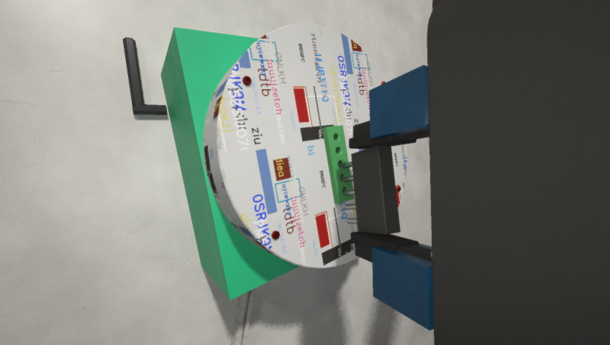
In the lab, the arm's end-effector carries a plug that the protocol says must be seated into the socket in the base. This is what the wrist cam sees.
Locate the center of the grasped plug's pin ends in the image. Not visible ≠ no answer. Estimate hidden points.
x=346, y=193

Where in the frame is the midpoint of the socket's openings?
x=340, y=164

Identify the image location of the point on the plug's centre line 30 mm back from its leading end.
x=383, y=189

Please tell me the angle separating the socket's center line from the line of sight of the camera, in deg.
43°

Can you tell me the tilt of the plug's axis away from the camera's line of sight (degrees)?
36°

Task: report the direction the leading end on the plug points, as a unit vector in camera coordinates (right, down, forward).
[-0.45, 0.14, 0.88]

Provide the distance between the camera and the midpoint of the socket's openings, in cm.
14.9 cm

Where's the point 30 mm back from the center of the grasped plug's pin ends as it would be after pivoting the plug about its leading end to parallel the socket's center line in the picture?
x=389, y=195

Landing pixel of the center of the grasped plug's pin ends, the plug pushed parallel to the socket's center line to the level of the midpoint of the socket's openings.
x=343, y=192

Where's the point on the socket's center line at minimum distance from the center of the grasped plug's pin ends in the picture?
x=343, y=163

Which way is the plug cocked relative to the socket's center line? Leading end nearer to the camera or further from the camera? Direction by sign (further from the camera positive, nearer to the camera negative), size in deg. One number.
8

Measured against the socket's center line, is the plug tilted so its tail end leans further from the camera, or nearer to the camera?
Nearer

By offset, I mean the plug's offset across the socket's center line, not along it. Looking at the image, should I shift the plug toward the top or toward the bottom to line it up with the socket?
Shift it toward the top of the image.

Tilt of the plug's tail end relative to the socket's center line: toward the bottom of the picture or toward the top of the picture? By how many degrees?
Up, 6°

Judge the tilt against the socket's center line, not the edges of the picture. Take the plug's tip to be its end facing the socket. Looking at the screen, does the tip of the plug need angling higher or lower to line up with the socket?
Higher

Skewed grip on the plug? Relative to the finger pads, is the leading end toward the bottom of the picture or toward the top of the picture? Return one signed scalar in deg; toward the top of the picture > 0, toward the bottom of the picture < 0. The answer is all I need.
-6

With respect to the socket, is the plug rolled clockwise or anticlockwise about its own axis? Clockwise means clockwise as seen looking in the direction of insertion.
Clockwise

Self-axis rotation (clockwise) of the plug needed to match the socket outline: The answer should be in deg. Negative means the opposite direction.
-11
